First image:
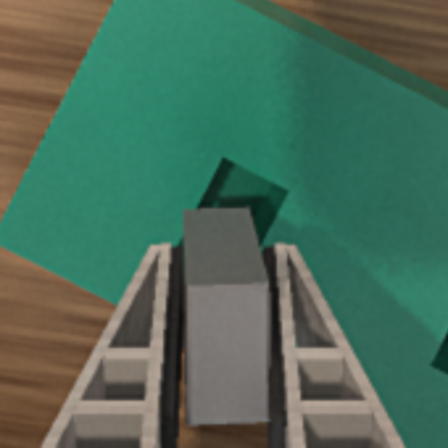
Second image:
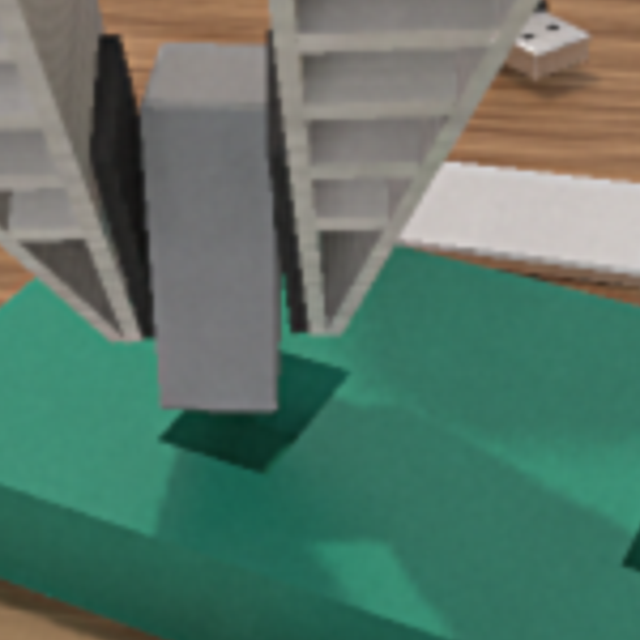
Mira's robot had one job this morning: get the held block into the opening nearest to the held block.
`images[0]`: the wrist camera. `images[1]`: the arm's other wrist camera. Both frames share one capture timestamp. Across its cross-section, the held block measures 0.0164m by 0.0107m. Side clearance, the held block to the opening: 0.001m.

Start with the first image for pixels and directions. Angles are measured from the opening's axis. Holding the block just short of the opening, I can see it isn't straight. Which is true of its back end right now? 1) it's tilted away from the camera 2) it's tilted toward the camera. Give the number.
2
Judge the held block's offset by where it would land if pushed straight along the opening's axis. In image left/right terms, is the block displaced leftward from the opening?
Yes
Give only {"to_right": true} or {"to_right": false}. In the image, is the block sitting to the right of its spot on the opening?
{"to_right": false}
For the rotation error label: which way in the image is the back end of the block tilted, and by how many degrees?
Right, 3.0°
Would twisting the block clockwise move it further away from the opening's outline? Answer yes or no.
No
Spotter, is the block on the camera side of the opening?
No
